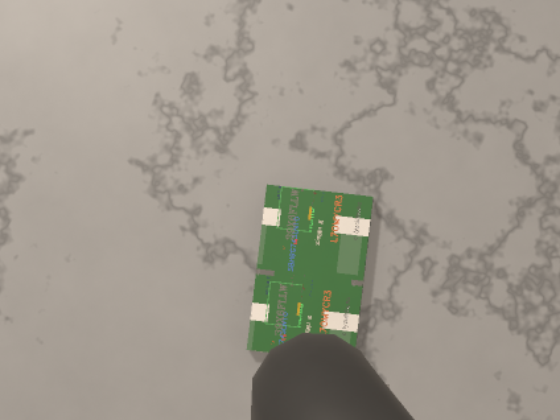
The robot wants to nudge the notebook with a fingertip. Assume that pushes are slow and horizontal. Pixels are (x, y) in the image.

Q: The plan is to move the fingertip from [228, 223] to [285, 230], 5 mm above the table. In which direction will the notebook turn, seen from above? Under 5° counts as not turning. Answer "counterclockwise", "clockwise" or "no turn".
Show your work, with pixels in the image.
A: In the image, it goes mostly right.
The center of mass is at [310, 273].
The push's line passes above the center of mass.
Pushing right, above the center of mass, turns it clockwise.
Answer: clockwise
